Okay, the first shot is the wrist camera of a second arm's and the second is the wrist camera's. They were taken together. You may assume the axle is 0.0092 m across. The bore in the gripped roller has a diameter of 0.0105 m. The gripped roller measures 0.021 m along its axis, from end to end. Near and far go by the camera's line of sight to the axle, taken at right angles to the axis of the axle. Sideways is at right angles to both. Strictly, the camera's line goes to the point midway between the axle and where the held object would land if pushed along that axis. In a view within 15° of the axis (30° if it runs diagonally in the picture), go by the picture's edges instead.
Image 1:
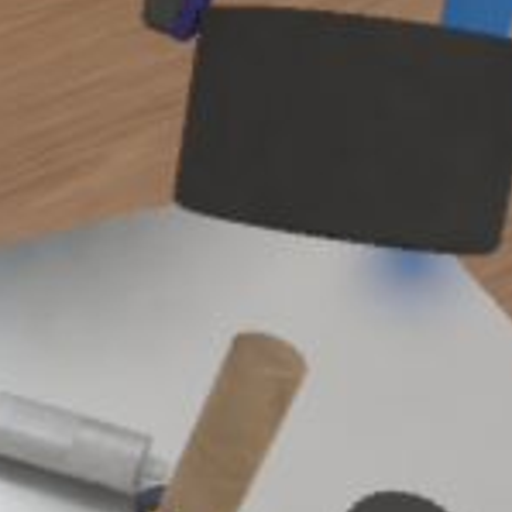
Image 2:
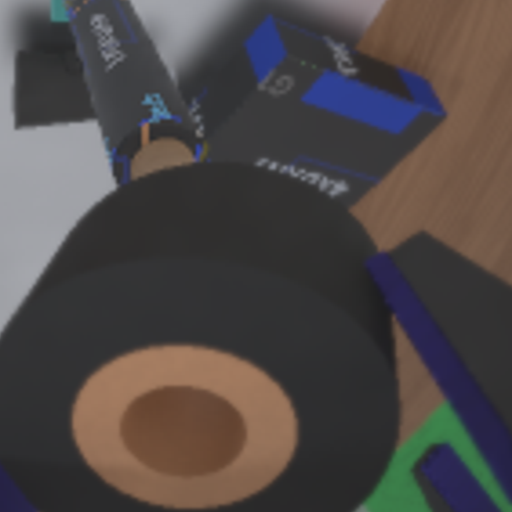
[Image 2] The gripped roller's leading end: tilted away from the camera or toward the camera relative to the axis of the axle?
Away
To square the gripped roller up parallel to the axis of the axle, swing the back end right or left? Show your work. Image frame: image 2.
Leading end at (217, 310)
20 mm back along its center line: (185, 424)
If it were straight, that would be at (267, 438)
The difference has a component of 71.3 px left
At about 12.13 px/mm, that's 71.3 / 12.13 = 5.9 mm
Its back end leans asin(5.9 / 20) = 17° that way, so its leading end points right
Answer: Right
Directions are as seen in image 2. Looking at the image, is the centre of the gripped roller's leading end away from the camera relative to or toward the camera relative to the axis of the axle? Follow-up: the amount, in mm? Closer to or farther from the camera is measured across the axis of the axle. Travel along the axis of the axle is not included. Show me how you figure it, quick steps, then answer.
Image 2: leading end at (217, 310), axle at (199, 256)
Image 1: leading end at (331, 227), axle at (272, 350)
Let g be the gap along the axis, d the offset away from image 2's camera, and s the offset to the right in image 2
s ≈ -0.3 mm
In image 2 it looks 6.2 mm out along the axis: 0.59 g + 0.81 d = 6.2
In image 1 it looks 14.9 mm out along the axis: 0.9 g - 0.42 d - 0.06 s = 14.9
Solving: g = 15.0 mm, d = -3.3 mm
Answer: Toward, 3.3 mm
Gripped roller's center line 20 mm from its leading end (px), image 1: (363, 42)
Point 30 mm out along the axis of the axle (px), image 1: (386, 108)
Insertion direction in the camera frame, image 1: [-0.31, 0.83, 0.47]
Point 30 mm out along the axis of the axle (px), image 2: (265, 421)
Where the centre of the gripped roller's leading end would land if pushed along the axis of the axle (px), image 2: (188, 237)
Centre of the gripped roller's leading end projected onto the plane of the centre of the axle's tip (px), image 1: (278, 340)
